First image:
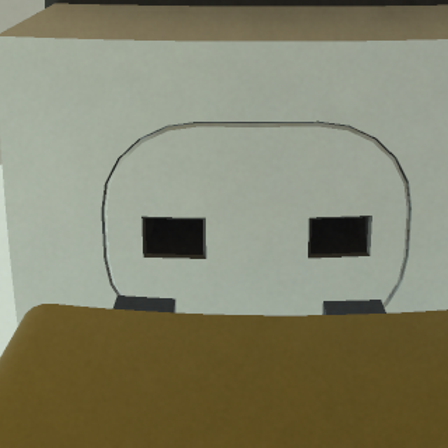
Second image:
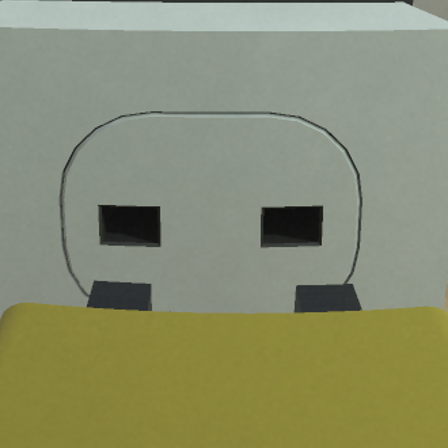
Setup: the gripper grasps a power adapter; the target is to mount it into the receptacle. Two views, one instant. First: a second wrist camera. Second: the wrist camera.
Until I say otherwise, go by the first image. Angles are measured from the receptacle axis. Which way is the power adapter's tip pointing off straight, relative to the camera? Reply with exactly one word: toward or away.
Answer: away

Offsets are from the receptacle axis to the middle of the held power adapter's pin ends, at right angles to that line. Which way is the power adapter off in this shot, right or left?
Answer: It's off to the left.

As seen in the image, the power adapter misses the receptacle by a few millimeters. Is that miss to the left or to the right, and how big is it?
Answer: To the left, 1.5 mm
